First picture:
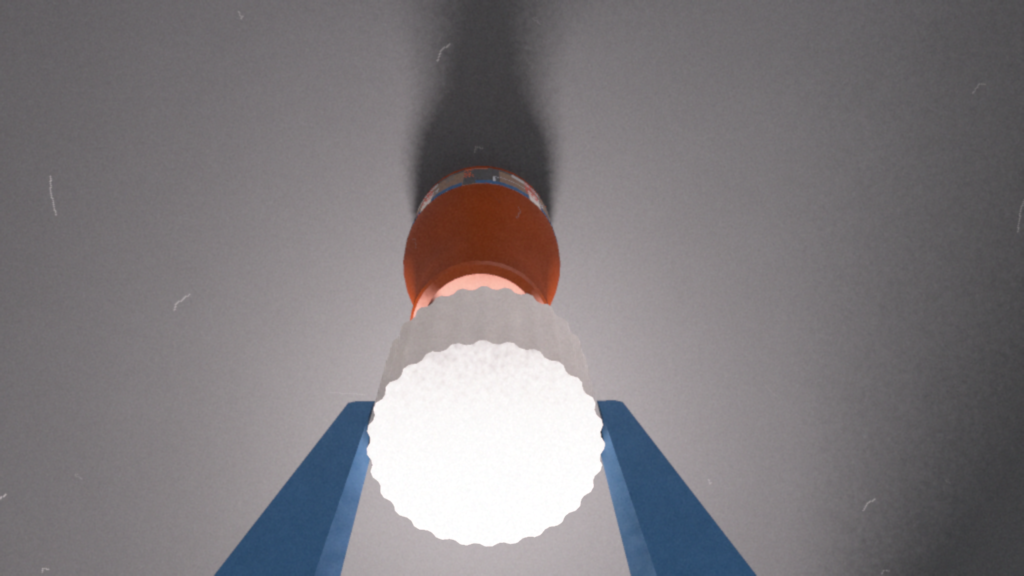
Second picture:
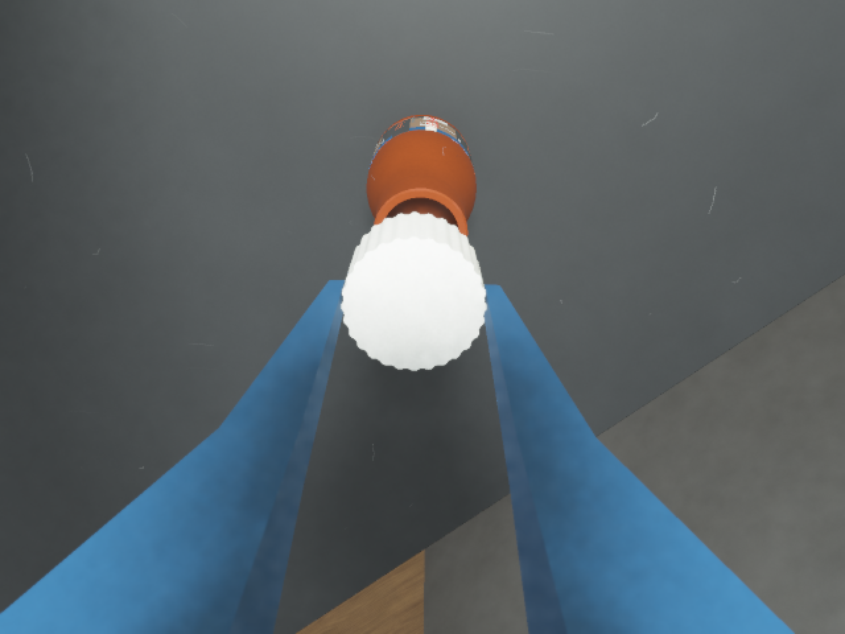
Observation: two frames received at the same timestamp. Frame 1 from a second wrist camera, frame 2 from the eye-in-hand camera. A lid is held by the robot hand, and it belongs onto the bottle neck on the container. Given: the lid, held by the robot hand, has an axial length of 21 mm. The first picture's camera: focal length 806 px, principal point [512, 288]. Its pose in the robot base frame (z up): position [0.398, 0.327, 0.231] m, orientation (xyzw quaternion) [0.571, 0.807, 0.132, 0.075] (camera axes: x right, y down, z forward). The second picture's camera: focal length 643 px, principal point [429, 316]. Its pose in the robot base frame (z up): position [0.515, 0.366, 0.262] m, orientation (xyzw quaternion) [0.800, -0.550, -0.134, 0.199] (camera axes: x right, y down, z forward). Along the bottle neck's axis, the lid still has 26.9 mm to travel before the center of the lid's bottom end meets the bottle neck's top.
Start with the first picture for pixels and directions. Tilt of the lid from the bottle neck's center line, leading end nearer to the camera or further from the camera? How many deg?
3° nearer

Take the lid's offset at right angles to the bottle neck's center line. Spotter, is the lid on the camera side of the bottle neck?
Yes

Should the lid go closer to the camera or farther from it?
Farther
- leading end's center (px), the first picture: [486, 380]
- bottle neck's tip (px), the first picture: [480, 330]
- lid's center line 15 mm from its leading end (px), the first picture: [486, 427]
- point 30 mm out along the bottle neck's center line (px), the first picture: [479, 394]
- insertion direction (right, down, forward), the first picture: [-0.03, -0.30, 0.95]
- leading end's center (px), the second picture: [414, 275]
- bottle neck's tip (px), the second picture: [420, 235]
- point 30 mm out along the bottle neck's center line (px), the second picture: [419, 276]
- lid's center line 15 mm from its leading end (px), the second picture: [414, 297]
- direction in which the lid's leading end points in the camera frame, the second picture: [-0.01, -0.41, 0.91]
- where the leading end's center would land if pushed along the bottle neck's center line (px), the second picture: [416, 238]
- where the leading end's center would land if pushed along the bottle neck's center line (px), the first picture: [486, 325]

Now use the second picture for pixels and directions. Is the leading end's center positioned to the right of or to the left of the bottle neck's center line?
left

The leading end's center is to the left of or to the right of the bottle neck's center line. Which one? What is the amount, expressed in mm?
1 mm left

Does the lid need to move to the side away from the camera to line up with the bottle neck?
No

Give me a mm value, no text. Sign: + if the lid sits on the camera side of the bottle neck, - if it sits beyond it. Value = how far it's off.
-1
